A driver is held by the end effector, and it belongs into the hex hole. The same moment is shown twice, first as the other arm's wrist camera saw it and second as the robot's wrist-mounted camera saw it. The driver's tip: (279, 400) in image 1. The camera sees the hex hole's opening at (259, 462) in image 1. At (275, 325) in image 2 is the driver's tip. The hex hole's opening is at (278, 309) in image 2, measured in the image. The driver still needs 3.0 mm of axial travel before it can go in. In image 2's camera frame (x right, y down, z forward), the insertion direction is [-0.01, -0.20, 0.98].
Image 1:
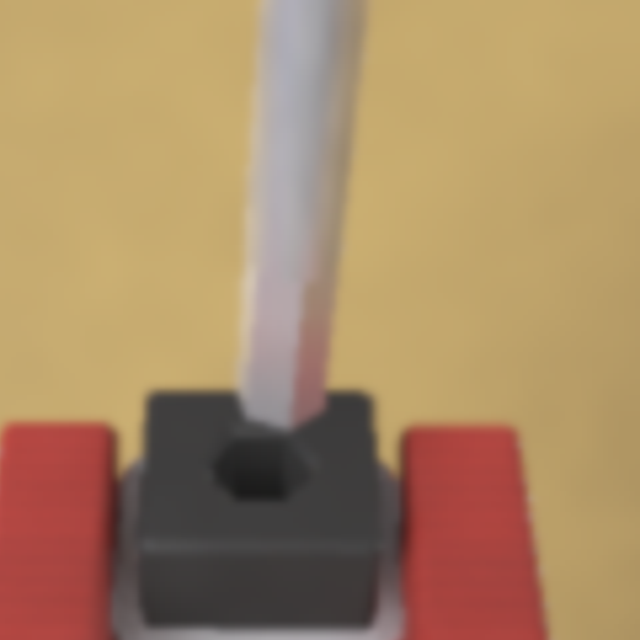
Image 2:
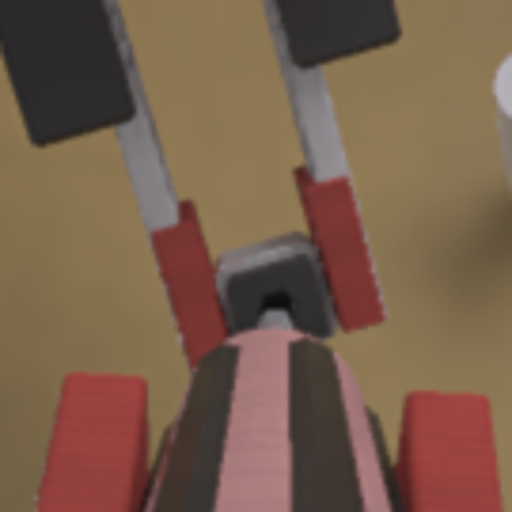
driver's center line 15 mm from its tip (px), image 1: (300, 166)
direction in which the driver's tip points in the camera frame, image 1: [-0.04, 0.69, 0.72]
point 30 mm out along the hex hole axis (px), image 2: (289, 346)
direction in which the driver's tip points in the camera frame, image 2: [0.03, -0.21, 0.98]
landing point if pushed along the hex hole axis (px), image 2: (274, 322)
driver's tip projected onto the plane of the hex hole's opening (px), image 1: (278, 441)
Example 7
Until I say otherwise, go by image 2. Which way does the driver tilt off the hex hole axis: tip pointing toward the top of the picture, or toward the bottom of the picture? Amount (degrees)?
0.6° up
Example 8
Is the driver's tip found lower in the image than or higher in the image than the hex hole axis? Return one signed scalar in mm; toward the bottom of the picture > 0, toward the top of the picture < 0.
+1.7
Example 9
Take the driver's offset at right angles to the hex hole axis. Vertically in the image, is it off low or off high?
Low
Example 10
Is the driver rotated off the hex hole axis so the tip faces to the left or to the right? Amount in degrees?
2.6° right
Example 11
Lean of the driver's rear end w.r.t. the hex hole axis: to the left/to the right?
left
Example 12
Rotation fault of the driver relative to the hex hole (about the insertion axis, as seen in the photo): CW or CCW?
CW
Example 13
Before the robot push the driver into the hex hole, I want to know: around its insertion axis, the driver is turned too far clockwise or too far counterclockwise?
Too far clockwise
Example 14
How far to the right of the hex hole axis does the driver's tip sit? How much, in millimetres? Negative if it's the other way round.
-0.5
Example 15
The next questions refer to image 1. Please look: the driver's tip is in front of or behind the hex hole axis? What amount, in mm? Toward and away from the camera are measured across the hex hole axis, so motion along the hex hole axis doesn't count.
1.5 mm behind
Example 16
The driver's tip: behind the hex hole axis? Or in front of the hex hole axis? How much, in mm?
1.5 mm behind
